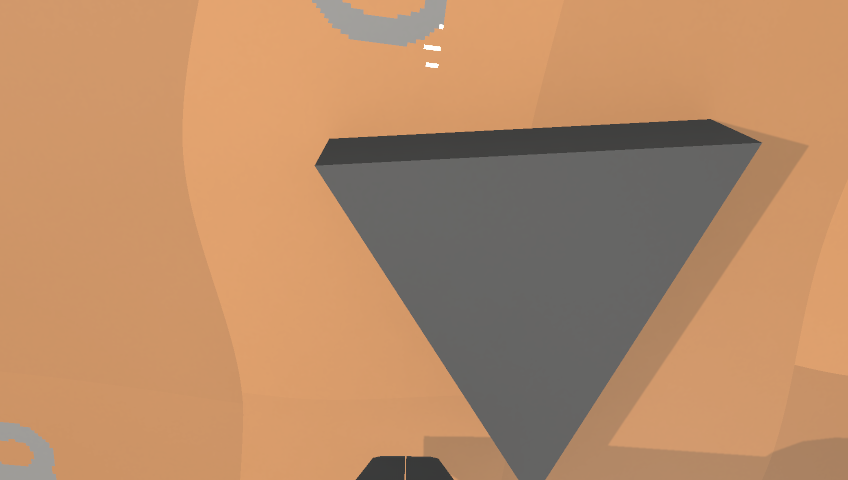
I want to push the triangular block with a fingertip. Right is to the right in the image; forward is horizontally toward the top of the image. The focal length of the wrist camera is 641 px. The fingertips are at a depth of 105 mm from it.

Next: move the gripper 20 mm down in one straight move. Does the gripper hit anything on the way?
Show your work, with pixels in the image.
Path of the gripper's tip: [405, 464] to [406, 392]
Height above the table: 7 mm to -12 mm
After 8 mm, a finger hits the table at [428, 440].
Answer: Yes
